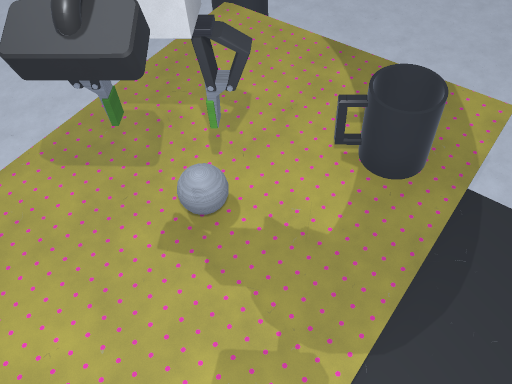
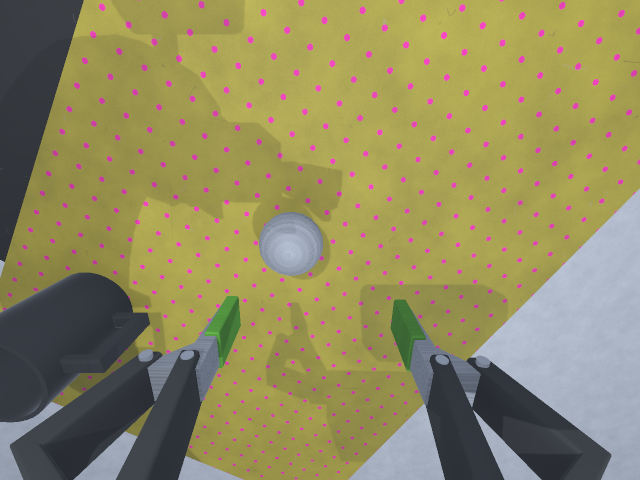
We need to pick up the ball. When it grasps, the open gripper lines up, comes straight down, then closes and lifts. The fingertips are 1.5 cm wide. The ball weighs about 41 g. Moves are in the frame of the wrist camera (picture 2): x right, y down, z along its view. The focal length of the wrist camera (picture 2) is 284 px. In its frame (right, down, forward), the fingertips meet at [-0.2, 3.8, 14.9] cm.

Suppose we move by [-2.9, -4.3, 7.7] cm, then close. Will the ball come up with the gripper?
Yes

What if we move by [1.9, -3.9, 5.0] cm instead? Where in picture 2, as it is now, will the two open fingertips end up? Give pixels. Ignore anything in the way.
[287, 237] and [401, 240]

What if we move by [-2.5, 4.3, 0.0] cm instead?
[193, 393] and [345, 396]

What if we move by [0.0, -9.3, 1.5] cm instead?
[247, 143] and [385, 146]

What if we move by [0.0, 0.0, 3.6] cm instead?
[255, 297] and [377, 299]

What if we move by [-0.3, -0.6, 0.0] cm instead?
[234, 299] and [386, 302]

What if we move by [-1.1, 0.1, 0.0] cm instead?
[219, 314] and [371, 317]

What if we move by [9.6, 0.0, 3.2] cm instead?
[405, 298] and [529, 301]

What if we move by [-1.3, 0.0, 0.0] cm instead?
[215, 311] and [367, 314]
